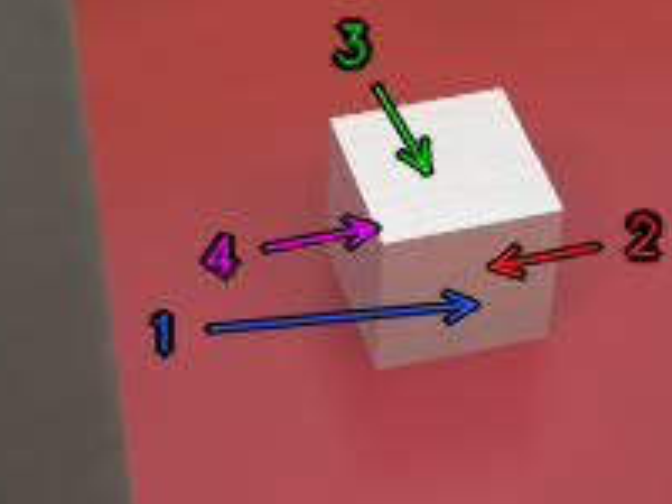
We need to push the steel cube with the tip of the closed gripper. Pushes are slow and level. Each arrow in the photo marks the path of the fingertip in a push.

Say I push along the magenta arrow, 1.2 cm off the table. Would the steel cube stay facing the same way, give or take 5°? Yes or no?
No
